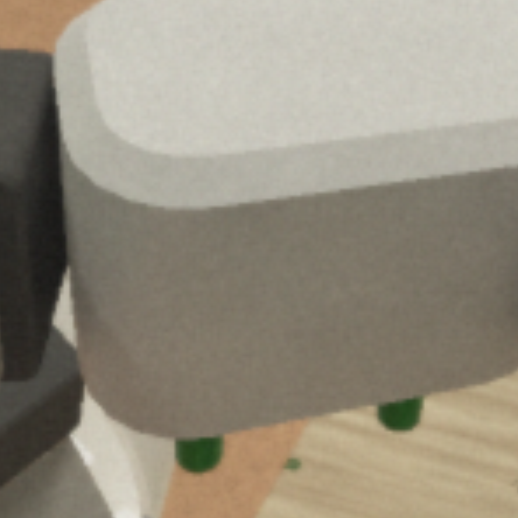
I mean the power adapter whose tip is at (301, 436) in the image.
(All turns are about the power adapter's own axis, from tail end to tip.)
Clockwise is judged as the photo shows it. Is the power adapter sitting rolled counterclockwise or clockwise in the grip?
Counterclockwise
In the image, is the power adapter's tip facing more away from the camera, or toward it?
Away
